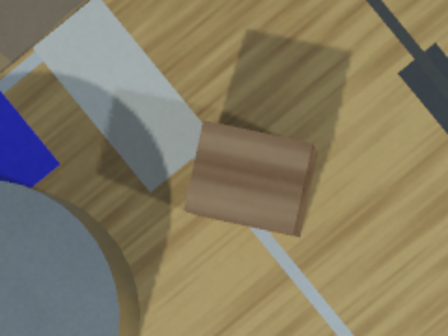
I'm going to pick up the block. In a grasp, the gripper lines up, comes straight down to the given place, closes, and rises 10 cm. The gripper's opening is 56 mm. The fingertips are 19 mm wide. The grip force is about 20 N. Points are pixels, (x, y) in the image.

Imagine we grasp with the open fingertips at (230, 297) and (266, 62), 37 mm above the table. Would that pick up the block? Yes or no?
No
